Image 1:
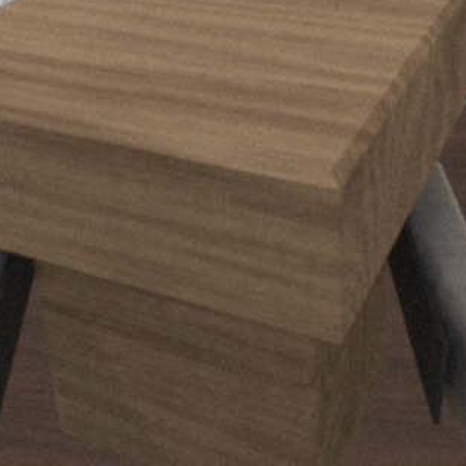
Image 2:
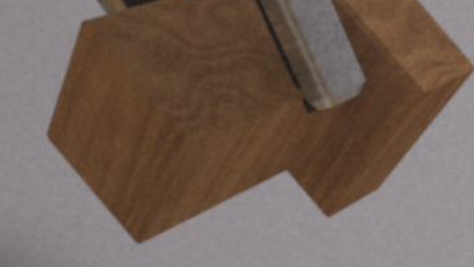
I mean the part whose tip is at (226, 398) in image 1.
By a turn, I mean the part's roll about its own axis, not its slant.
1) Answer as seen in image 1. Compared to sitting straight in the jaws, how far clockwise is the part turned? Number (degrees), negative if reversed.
27
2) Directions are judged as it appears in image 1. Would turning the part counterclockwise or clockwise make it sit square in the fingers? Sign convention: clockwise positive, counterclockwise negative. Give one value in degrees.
-27
